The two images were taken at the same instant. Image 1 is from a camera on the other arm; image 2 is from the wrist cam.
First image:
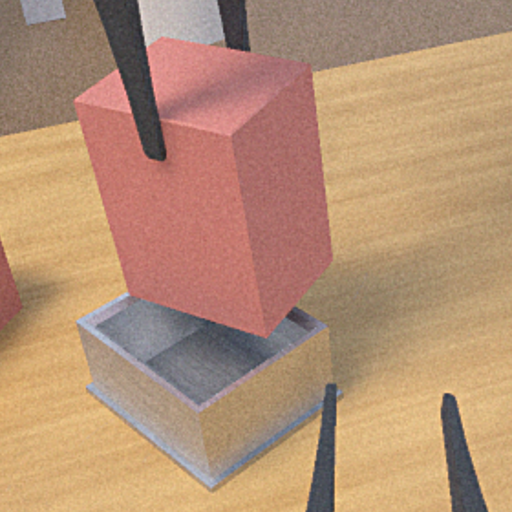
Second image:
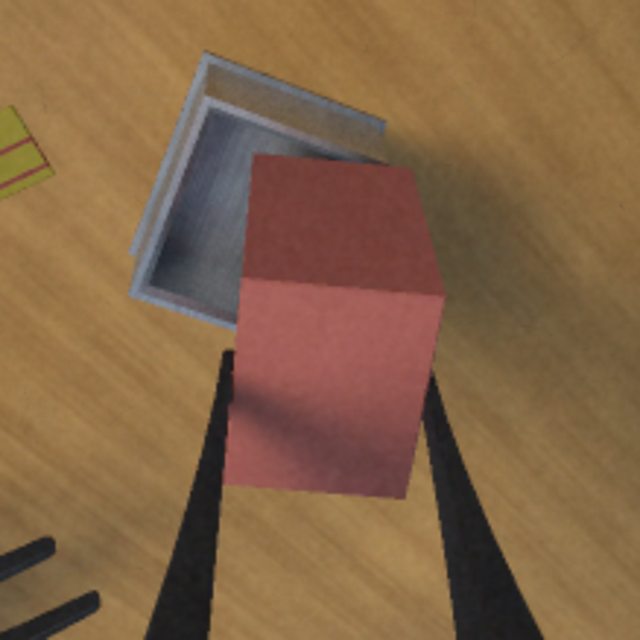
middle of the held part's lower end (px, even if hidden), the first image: [232, 278]
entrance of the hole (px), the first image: [200, 323]
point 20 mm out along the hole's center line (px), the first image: [189, 268]
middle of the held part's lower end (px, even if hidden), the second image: [320, 250]
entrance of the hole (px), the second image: [254, 232]
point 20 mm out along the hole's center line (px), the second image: [254, 268]
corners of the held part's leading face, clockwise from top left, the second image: [255, 154], [408, 169], [380, 337], [239, 324]
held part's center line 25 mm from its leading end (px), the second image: [323, 297]
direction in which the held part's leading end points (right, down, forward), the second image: [0.01, -0.48, 0.88]
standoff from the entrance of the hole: 5.2 mm
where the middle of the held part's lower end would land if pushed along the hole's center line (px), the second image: [319, 240]
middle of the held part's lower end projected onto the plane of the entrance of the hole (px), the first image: [234, 292]
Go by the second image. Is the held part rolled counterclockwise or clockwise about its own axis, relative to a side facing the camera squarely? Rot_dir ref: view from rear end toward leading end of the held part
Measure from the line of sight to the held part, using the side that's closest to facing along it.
clockwise
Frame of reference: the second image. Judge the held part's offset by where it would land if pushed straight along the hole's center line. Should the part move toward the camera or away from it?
toward
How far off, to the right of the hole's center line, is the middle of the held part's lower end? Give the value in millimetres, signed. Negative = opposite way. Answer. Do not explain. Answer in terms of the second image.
16.4
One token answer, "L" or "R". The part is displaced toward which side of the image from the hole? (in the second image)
R
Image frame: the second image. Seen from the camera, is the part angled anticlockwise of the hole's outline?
Yes
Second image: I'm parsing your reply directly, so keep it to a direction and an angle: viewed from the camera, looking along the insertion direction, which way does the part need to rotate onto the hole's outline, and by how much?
clockwise 16°
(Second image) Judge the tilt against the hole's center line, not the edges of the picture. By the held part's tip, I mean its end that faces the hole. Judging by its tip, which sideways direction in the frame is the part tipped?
Right
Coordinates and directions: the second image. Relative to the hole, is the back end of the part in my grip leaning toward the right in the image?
No
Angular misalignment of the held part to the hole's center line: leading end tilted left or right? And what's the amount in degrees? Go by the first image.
2° right
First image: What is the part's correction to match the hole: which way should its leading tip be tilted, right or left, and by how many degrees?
Left, 2 degrees
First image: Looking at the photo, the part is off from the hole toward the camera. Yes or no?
No
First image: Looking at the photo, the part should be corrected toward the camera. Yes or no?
Yes
